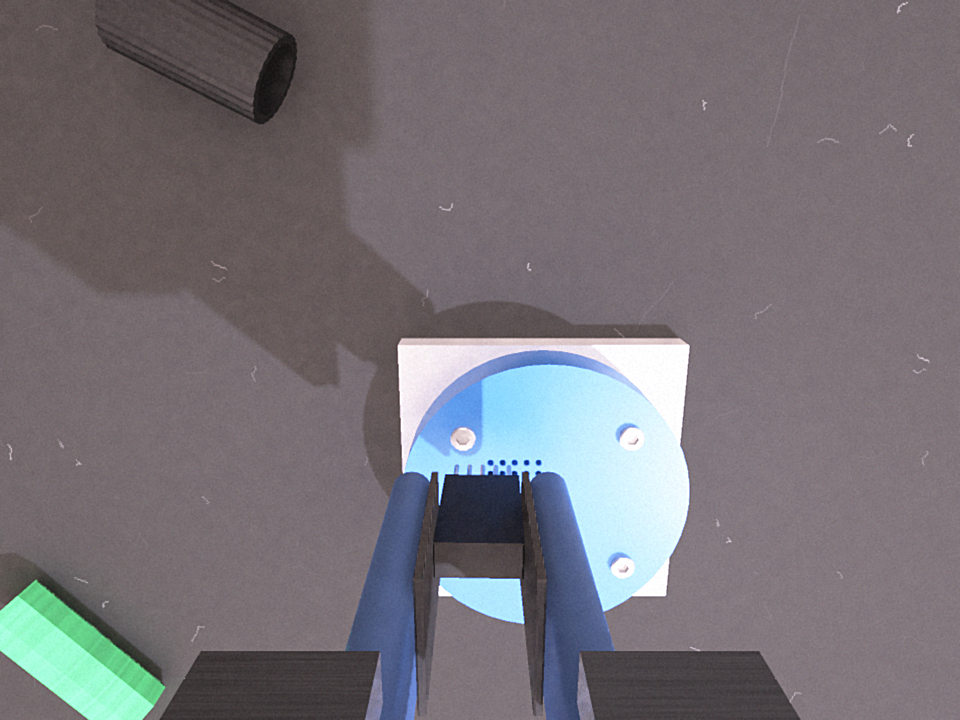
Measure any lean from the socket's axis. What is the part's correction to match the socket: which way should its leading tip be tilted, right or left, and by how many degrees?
Left, 2 degrees

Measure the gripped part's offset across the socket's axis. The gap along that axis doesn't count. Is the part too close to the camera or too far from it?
Too close

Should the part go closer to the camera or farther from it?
Farther

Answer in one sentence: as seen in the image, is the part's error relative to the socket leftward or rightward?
Its error is leftward.

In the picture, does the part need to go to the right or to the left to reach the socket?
It needs to go to the right.
